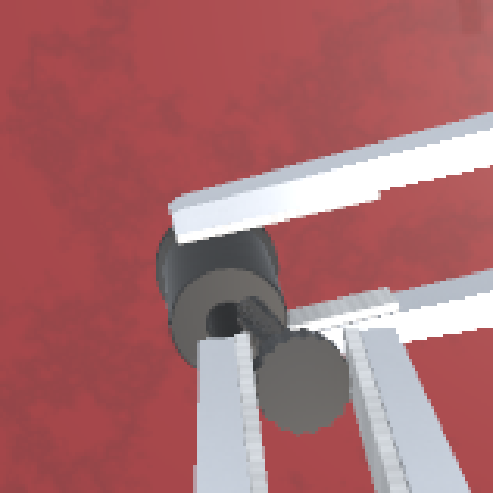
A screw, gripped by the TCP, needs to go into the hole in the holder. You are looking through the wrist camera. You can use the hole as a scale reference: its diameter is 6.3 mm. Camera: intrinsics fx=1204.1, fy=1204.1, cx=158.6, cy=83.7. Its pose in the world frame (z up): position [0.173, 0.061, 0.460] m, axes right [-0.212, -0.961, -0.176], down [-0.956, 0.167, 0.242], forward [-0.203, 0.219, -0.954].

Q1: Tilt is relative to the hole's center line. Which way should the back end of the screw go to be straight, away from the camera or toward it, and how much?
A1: Away from the camera, 8 degrees.

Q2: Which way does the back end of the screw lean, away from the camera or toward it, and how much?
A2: Toward the camera, 8 degrees.

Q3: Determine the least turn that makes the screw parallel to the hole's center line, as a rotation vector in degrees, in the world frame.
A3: [-5, -8, -2]

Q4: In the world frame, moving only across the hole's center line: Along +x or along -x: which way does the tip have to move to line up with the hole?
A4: -x

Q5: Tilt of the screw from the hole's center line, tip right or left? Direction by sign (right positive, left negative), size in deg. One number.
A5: -5

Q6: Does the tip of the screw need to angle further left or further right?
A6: Further right

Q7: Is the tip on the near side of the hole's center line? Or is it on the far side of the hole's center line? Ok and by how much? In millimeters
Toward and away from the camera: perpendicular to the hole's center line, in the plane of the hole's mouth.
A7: 5.2 mm to the near side

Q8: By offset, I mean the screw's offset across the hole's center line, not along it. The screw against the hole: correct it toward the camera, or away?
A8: away

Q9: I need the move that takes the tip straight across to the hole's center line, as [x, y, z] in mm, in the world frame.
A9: [-5.2, 3.7, 0.8]

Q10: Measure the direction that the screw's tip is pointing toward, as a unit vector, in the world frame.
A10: [-0.14, 0.30, -0.95]

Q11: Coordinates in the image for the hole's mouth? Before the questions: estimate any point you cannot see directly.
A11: [229, 323]

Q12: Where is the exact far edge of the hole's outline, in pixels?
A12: [233, 341]

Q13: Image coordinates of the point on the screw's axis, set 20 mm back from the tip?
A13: [277, 347]

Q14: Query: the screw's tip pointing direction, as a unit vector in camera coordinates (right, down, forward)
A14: [-0.09, -0.05, 0.99]

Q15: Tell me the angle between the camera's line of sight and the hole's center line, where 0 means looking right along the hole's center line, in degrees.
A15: 23

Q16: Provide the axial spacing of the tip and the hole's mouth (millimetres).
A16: 10.0

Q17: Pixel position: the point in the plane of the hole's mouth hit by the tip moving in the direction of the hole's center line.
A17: [245, 287]
